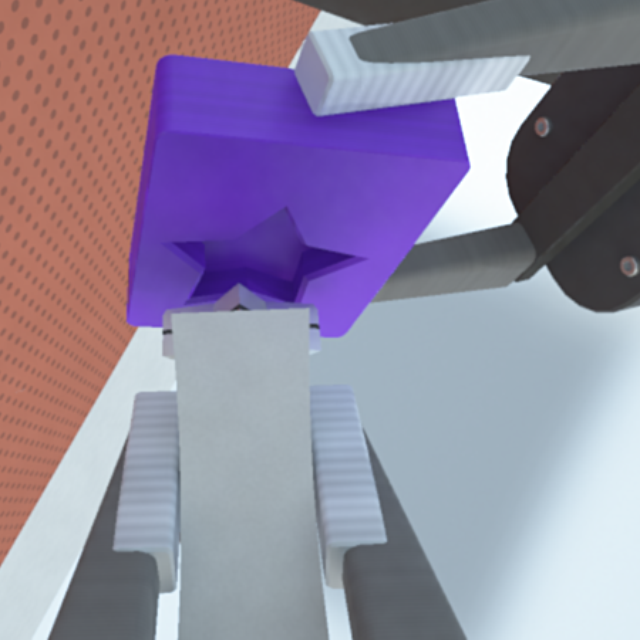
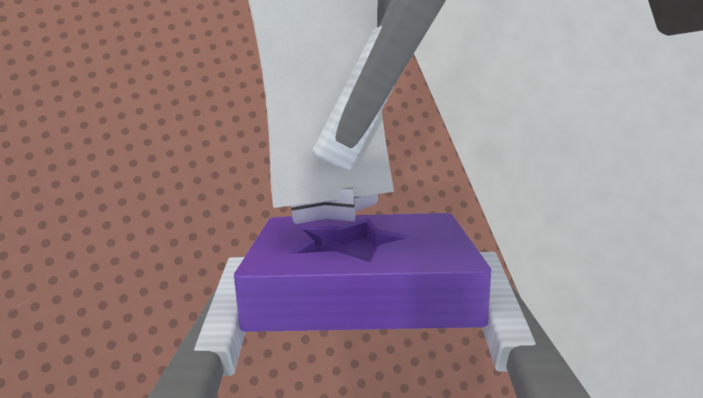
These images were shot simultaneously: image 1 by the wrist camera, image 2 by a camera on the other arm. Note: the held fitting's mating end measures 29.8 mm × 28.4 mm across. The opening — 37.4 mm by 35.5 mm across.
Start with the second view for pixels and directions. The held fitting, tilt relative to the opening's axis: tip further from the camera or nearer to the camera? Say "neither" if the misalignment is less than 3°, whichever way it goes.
neither

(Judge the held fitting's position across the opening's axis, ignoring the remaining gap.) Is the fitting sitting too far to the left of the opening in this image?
Yes

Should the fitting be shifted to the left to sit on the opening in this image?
No

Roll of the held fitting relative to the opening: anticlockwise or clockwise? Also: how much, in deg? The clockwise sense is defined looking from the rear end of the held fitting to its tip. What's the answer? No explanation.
anticlockwise, 13°

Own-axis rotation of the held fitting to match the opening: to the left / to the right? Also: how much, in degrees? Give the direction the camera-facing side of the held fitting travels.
left, 13°

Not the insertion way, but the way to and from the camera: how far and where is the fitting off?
3.3 mm too far from the camera

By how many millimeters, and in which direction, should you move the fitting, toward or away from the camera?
3.3 mm toward the camera

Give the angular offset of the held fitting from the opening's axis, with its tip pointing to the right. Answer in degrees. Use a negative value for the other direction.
3

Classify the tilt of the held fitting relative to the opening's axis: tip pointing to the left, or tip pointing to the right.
right
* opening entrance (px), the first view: [259, 268]
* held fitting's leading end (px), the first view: [240, 316]
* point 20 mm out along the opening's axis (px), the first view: [264, 361]
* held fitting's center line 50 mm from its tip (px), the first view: [250, 584]
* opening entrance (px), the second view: [348, 237]
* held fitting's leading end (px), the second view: [330, 210]
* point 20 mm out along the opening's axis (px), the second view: [346, 175]
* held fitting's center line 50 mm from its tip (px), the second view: [314, 45]
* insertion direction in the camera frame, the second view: [0.03, 0.97, 0.26]
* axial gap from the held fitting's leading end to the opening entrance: 8.1 mm
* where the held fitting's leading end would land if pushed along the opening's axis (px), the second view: [331, 234]
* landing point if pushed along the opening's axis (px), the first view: [238, 280]
